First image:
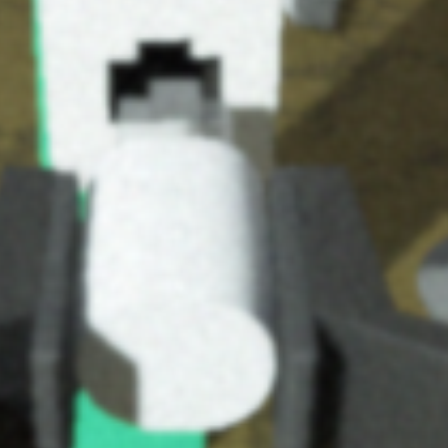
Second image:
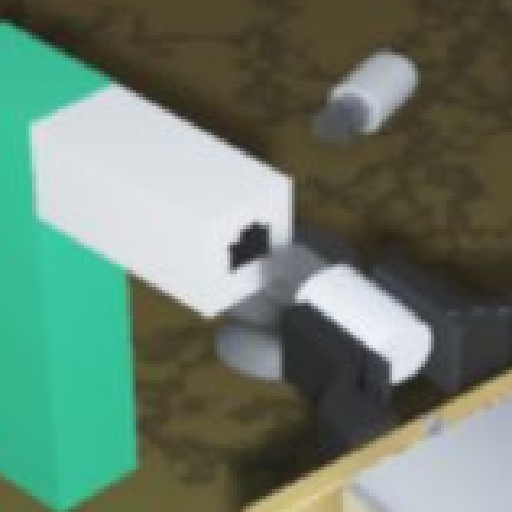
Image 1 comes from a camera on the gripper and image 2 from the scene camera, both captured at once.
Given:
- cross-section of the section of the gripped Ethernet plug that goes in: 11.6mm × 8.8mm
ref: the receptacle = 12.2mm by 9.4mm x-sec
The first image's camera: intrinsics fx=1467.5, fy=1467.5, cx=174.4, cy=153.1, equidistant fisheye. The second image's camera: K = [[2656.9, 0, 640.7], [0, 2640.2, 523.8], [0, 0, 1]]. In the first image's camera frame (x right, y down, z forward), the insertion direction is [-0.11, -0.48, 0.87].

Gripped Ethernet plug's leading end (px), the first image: (174, 126)
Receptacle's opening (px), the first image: (164, 89)
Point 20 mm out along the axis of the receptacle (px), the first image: (185, 178)
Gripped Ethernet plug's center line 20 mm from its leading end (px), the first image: (174, 230)
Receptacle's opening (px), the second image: (249, 248)
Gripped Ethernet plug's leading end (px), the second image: (279, 264)
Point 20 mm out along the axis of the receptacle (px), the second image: (315, 285)
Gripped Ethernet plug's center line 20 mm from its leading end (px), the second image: (338, 308)
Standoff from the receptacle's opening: 9 mm
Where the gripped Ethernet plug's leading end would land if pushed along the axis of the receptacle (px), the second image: (250, 247)
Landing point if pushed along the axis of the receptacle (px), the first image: (165, 89)

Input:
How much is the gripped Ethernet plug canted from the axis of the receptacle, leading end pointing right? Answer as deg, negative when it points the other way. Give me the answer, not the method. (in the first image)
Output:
7

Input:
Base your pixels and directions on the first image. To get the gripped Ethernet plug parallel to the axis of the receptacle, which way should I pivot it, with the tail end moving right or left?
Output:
Right

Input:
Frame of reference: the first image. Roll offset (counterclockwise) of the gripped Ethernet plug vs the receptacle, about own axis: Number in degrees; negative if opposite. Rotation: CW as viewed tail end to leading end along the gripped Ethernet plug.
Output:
0

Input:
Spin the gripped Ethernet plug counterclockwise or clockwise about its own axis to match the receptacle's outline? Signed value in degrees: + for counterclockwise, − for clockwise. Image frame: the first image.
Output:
0

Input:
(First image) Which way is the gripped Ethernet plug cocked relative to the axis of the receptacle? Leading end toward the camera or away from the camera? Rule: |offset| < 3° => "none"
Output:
none
